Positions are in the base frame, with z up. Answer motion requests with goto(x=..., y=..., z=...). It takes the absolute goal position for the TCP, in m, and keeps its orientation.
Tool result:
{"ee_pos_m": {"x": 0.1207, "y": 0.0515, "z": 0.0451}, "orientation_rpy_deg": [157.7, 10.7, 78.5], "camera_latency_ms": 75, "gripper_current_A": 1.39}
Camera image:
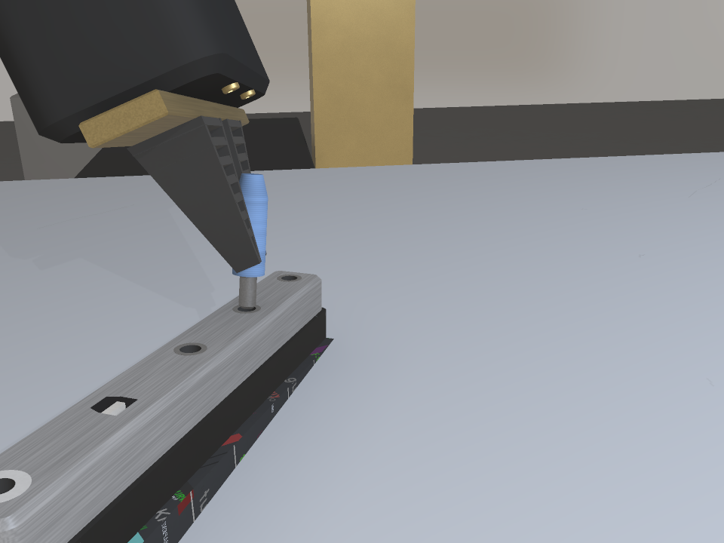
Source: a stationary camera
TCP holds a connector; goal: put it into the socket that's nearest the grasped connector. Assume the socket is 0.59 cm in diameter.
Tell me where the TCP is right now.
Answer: {"x": 0.1207, "y": 0.0515, "z": 0.0451}
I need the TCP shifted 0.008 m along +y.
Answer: goto(x=0.1207, y=0.0595, z=0.0451)
